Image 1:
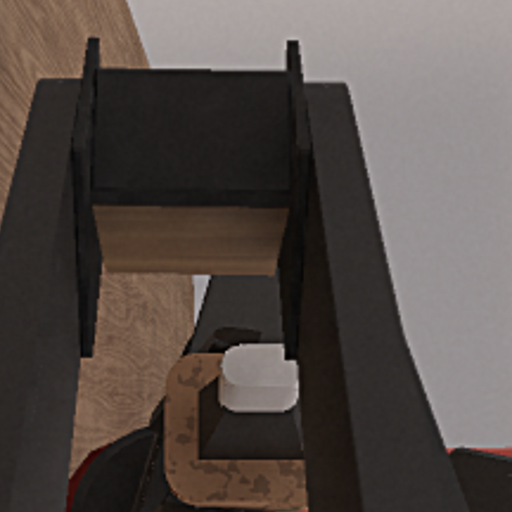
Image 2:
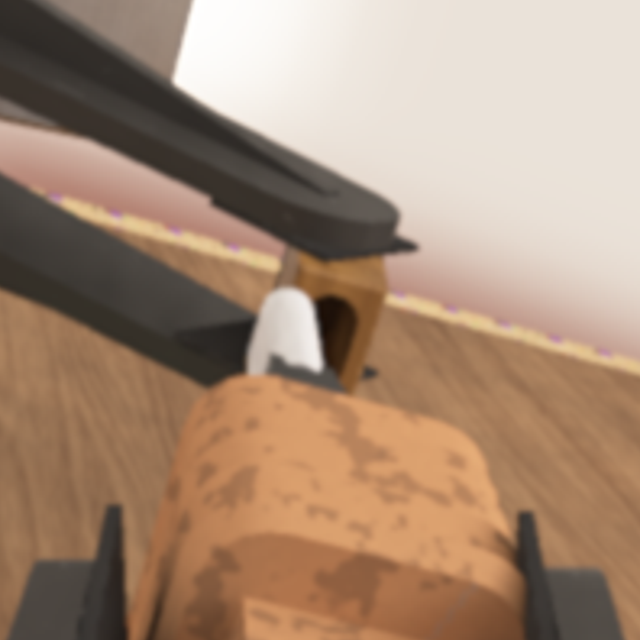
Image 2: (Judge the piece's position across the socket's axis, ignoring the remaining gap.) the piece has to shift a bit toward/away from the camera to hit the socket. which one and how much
away, 11 mm

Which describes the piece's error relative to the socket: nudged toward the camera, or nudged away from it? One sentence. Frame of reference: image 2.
It's nudged toward the camera.

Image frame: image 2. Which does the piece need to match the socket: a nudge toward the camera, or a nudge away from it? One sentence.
It needs a nudge away from the camera.

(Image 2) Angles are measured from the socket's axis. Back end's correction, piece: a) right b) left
b

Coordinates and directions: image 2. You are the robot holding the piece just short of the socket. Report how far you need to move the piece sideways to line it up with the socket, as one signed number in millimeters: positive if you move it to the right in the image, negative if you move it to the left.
+5 mm

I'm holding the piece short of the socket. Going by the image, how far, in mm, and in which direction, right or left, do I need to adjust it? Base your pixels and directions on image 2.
5 mm, right

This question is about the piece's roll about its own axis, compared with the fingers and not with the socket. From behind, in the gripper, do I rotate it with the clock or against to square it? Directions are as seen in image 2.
against
